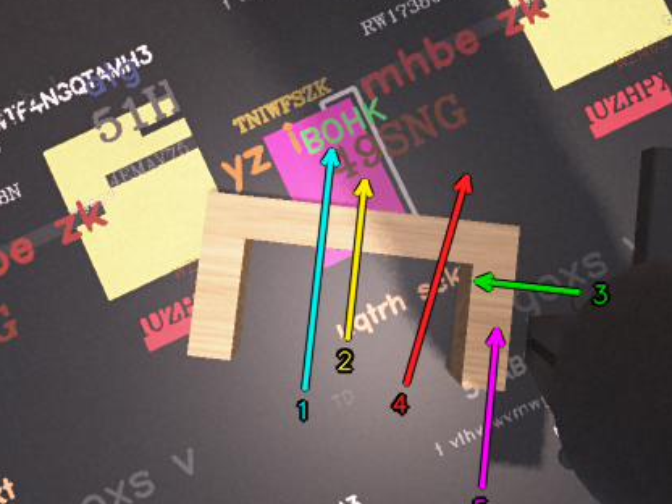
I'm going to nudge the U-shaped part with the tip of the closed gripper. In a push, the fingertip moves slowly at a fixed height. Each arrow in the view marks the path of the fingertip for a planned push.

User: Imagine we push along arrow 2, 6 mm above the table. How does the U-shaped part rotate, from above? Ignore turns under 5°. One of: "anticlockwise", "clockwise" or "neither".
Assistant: neither
